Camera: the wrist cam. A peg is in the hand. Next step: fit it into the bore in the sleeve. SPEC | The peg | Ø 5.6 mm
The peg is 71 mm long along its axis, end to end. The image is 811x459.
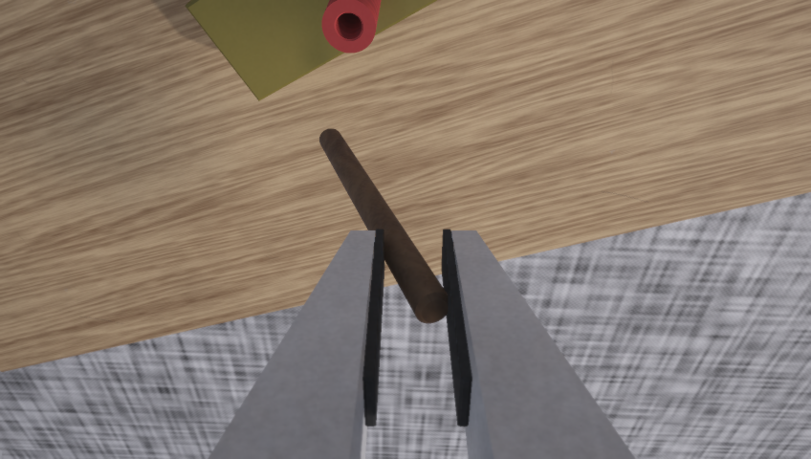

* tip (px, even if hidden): [329, 138]
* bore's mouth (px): [348, 26]
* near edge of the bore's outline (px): [352, 13]
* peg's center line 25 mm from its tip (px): [355, 179]
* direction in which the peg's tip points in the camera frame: [-0.32, -0.48, 0.81]
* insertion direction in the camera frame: [0.02, -0.62, 0.78]
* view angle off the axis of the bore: 20 deg
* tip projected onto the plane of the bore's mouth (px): [333, 121]
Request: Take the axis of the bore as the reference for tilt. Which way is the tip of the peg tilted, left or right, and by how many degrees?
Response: Left, 16 degrees
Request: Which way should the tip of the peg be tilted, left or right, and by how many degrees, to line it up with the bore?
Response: Right, 16 degrees
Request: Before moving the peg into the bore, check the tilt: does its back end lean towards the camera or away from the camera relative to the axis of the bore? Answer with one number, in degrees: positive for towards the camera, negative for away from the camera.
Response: 14
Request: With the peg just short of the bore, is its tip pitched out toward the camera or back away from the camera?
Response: Back away from the camera
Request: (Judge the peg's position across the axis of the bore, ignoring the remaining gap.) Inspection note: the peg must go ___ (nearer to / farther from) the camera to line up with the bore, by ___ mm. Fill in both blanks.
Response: Nearer to, 25 mm
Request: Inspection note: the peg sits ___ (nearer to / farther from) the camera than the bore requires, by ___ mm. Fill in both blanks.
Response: Farther from, 25 mm
